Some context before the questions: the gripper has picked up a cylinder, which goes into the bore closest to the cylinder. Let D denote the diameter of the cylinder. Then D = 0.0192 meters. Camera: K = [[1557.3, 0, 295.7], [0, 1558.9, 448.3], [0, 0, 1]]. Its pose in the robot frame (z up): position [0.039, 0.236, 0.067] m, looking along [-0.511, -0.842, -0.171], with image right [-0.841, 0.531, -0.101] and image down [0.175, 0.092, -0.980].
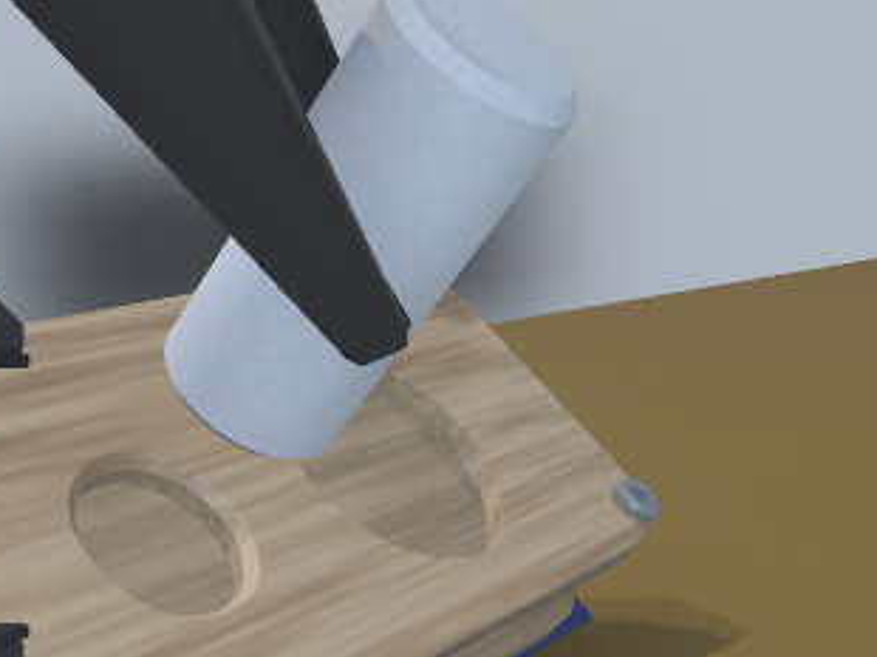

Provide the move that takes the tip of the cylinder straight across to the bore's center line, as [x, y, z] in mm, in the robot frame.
[2.1, 2.9, -2.1]

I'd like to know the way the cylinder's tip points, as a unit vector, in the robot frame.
[0.24, -0.67, -0.70]

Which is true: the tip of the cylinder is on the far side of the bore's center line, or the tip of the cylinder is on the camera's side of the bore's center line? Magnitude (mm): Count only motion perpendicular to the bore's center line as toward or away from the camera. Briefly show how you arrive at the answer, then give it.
Tip at [244, 396], bore at [166, 532]
Gap along the axis ≈ 16.8 mm
Pushed straight in, it lands at [169, 505]
Its miss has a component of 24.0 px away from the camera
Scale that way ≈ 6.12 px/mm
Offset = 24.0 / 6.12 = 3.9 mm
So: 3.9 mm to the far side

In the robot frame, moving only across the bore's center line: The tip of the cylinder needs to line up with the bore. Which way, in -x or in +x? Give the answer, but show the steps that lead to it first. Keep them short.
Move right ≈ 1.3 mm, along [-0.61, 0.45, -0.65]
Move away from the camera ≈ -3.9 mm, along [-0.75, -0.58, 0.30]
x: 1.3 × -0.61 + -3.9 × -0.75 = 2.1 mm
So: +x

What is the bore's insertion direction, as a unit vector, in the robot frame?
[0.24, -0.68, -0.70]

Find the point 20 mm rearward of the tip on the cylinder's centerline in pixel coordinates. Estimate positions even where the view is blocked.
[347, 246]

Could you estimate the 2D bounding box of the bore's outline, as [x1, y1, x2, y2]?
[79, 462, 249, 608]

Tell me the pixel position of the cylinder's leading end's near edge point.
[217, 435]

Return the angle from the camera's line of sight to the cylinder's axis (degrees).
56

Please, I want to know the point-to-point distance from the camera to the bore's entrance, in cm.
16.1 cm

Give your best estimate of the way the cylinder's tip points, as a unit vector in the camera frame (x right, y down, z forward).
[-0.49, 0.66, 0.56]

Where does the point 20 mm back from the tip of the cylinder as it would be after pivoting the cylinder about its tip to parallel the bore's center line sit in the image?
[347, 247]
